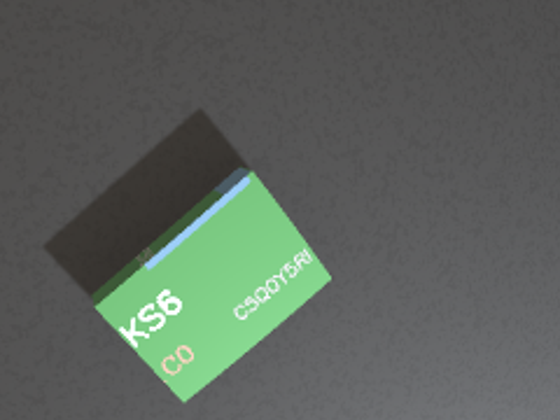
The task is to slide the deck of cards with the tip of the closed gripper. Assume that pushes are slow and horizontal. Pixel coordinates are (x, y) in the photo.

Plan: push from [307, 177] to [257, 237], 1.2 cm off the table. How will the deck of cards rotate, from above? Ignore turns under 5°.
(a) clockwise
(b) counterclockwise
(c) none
c
